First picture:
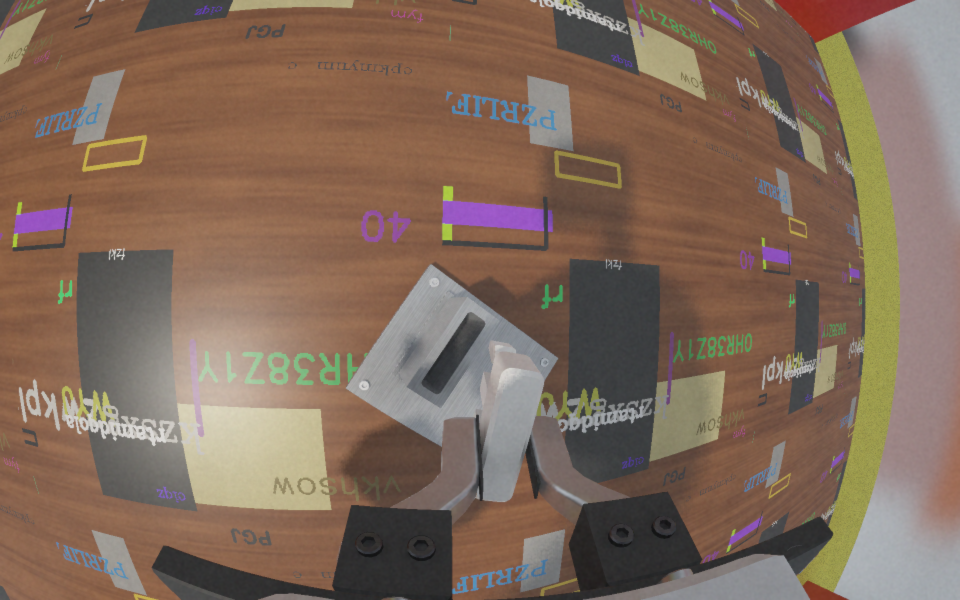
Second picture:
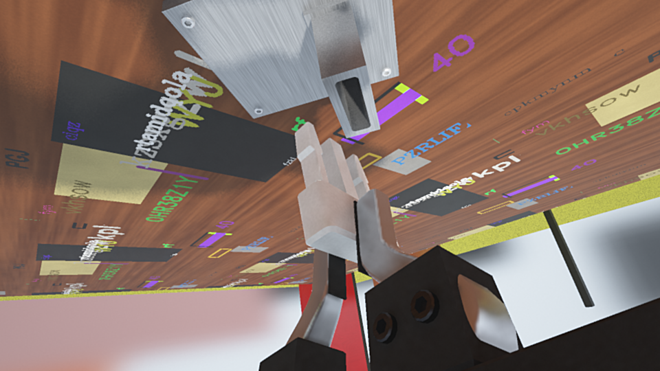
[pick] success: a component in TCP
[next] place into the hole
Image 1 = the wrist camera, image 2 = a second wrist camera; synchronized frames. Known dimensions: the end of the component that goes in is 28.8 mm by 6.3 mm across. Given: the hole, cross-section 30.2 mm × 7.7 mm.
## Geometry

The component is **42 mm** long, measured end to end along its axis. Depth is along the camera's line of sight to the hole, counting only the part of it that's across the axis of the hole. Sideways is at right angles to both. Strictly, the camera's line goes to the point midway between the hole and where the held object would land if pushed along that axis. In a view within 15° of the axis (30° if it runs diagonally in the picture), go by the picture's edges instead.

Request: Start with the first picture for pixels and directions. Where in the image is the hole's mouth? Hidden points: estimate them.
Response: (453, 353)
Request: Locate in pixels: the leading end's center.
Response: (491, 381)
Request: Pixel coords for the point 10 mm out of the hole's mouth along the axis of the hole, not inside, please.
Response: (461, 357)
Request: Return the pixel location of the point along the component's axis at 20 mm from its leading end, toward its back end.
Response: (497, 405)
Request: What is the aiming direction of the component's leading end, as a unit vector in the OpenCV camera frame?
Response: [-0.05, -0.11, 0.99]
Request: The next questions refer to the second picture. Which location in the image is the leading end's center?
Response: (328, 146)
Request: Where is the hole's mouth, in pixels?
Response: (354, 107)
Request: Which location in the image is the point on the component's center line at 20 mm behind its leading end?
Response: (341, 190)
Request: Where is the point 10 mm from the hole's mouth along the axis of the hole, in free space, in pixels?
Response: (360, 130)
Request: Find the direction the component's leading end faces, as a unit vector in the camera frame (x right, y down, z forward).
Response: [-0.21, -0.75, 0.63]
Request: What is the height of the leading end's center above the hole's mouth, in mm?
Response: 13.3
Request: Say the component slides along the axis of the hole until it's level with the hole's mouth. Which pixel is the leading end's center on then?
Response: (323, 114)
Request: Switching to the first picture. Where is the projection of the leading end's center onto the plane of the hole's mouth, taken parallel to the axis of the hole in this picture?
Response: (478, 374)
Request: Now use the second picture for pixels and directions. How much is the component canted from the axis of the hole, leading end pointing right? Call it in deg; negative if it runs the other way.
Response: -6
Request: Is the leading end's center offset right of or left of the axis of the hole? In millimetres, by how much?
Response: 11.6 mm left
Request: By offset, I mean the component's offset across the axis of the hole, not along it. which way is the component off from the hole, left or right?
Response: left
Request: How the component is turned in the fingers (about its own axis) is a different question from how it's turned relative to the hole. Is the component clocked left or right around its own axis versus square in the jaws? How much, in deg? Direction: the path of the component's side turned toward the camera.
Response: 11 degrees right
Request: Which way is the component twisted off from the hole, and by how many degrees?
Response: Counterclockwise, 25°
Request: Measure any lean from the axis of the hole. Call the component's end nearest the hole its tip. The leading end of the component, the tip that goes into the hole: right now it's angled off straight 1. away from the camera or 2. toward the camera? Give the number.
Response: 1
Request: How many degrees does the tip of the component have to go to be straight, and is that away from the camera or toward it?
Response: 15°, toward the camera
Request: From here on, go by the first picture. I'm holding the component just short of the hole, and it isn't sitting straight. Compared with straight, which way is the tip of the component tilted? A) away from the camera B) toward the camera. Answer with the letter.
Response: A
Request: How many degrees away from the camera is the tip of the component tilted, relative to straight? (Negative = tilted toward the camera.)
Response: 9°
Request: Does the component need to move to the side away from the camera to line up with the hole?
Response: No
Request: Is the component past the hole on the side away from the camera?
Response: Yes
